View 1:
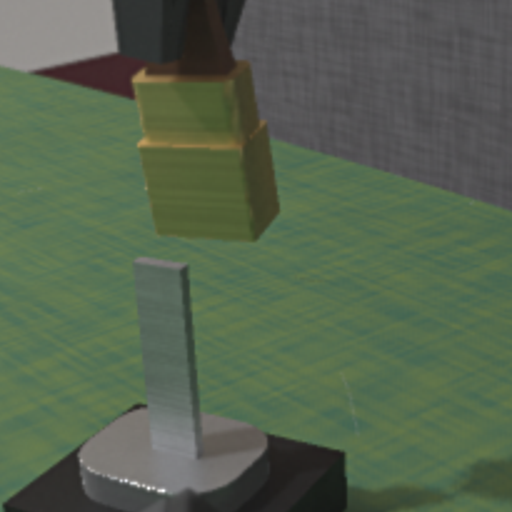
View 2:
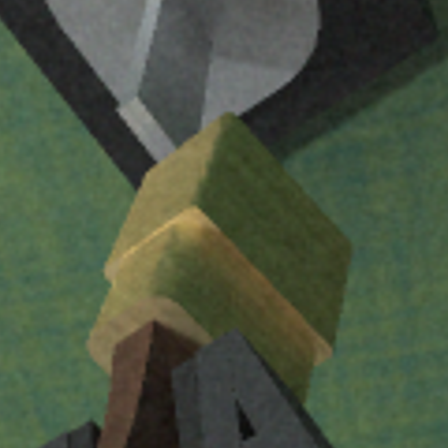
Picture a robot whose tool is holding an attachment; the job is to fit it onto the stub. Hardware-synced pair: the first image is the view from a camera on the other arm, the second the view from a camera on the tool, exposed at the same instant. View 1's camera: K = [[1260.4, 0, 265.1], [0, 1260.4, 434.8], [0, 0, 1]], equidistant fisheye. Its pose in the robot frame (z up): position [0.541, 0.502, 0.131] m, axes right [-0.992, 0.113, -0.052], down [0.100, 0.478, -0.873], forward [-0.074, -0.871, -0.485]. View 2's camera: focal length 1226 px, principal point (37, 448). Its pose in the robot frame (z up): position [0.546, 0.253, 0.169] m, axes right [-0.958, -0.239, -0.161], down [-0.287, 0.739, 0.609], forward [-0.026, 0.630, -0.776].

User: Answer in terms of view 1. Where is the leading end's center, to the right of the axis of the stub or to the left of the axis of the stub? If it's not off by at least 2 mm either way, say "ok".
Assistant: Right
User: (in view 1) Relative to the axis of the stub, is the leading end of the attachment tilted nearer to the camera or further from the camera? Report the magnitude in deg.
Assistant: Further, 7°
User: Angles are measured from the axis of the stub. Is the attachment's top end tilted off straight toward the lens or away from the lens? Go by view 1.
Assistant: Toward the lens, 7 degrees.
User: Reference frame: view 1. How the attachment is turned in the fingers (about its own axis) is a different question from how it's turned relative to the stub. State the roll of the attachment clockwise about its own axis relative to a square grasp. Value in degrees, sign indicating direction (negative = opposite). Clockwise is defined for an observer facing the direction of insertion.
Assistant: -6
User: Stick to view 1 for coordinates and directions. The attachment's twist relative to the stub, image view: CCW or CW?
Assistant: CCW
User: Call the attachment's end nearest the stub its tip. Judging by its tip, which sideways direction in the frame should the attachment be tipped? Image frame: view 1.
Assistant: Left
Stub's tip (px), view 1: (159, 262)
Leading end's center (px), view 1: (218, 223)
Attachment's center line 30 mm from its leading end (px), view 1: (188, 54)
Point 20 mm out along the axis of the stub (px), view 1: (149, 148)
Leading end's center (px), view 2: (249, 210)
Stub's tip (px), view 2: (156, 141)
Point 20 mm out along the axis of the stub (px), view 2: (136, 238)
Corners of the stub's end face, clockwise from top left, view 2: (117, 110), (137, 96), (194, 172), (174, 185)
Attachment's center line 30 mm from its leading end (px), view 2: (186, 412)
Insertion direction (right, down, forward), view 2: [0.16, -0.61, 0.78]
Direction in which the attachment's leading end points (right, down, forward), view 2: [0.28, -0.66, 0.69]
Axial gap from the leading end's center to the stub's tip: 6.3 mm
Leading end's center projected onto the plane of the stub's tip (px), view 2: (251, 181)
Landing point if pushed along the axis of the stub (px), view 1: (220, 259)
